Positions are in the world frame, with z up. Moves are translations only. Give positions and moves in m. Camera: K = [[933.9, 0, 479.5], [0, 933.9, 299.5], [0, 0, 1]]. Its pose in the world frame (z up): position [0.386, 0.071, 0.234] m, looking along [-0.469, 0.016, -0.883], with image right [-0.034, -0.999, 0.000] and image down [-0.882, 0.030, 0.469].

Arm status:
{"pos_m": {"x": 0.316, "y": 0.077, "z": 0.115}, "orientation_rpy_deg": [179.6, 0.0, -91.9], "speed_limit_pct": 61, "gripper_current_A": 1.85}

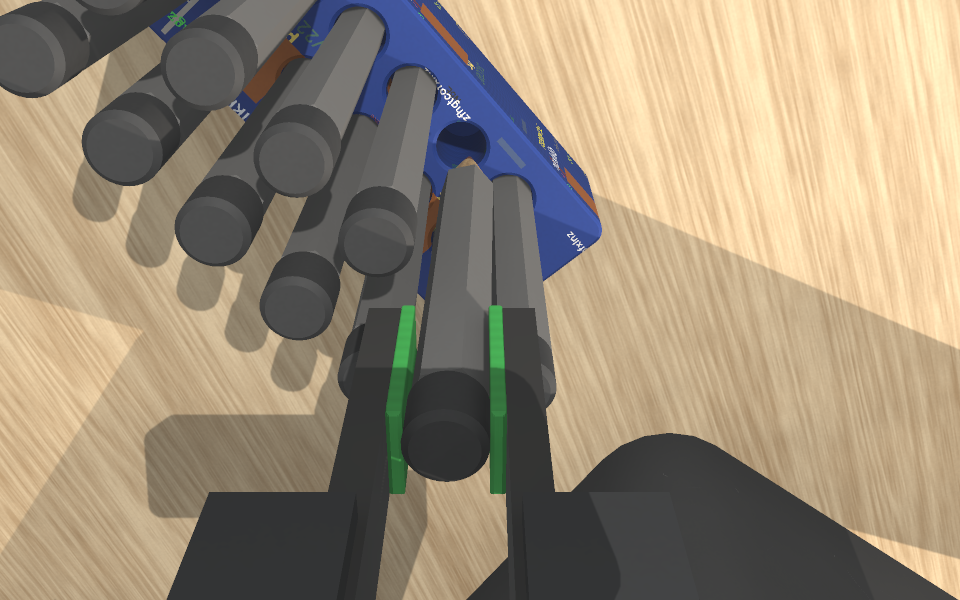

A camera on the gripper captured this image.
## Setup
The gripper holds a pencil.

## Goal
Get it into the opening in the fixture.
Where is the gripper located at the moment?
{"x": 0.316, "y": 0.077, "z": 0.115}

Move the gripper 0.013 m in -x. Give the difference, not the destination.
{"x": -0.013, "y": 0.000, "z": 0.000}

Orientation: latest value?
[179.6, 0.0, -91.9]

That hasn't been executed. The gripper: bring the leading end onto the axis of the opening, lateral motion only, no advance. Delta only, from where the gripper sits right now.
{"x": 0.001, "y": 0.002, "z": 0.000}
